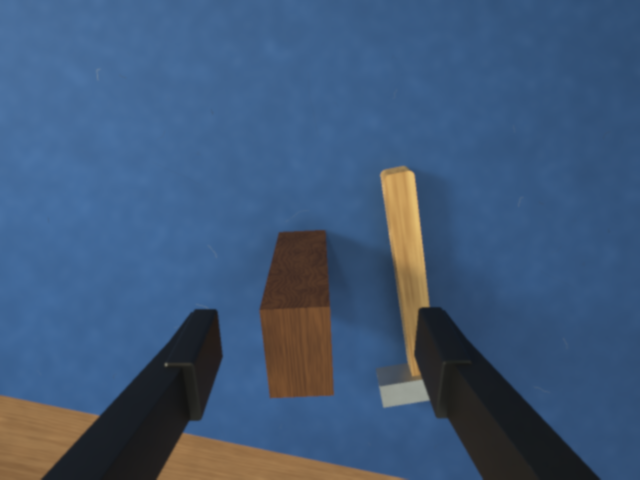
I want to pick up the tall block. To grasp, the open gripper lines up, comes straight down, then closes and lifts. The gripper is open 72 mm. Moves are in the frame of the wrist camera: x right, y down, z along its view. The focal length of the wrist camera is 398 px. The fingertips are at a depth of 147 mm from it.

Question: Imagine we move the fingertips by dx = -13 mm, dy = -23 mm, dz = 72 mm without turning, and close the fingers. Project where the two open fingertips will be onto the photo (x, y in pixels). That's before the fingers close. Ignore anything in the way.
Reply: (229, 261) and (360, 260)

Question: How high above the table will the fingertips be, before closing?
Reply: 75 mm

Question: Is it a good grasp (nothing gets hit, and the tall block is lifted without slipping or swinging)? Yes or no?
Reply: No
